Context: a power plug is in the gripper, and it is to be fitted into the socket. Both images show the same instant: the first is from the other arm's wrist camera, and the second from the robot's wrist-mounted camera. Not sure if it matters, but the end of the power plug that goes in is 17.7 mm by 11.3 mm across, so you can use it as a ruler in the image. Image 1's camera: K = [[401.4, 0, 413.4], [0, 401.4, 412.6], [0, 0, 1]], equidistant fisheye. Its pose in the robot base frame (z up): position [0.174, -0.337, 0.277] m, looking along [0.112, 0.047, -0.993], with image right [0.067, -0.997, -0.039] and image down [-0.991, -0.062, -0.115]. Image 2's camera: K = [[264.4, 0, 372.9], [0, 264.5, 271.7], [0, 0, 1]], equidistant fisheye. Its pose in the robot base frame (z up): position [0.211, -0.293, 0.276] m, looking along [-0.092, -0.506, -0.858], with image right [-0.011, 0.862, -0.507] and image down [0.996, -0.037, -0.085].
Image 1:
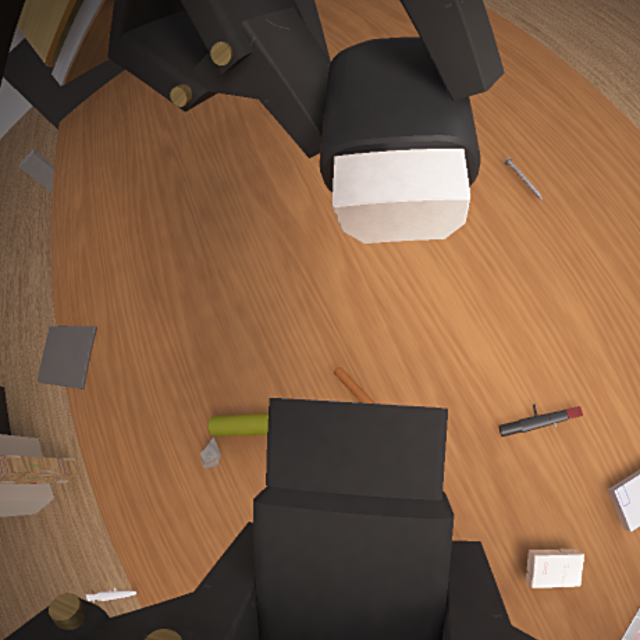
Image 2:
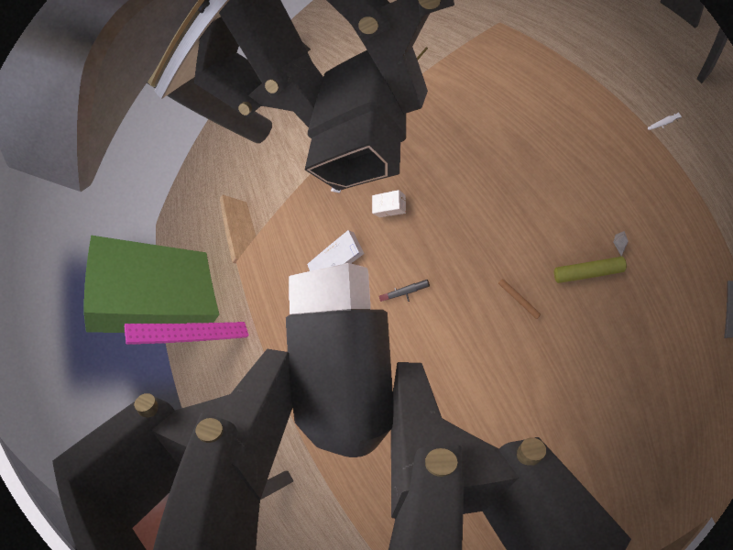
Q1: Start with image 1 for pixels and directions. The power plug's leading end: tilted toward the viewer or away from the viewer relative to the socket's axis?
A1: Toward
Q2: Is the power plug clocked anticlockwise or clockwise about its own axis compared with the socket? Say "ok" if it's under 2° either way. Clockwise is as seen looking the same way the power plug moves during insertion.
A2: ok
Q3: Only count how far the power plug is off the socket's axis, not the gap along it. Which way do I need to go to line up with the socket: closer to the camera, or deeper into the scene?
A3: Closer to the camera.
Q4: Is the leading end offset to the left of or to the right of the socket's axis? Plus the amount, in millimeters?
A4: Right, 3.4 mm
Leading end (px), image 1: (403, 222)
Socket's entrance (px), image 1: (363, 404)
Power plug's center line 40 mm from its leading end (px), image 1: (395, 59)
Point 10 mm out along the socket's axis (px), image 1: (368, 326)
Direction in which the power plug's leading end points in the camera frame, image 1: [0.05, 1.00, -0.08]
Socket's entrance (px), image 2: (351, 170)
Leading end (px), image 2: (332, 272)
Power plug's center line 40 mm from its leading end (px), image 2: (344, 440)
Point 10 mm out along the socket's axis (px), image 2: (347, 206)
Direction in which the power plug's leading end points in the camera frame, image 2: [-0.07, -0.98, 0.18]
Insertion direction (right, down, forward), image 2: [0.07, -0.98, 0.19]
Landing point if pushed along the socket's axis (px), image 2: (343, 175)
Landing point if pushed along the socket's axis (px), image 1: (389, 405)
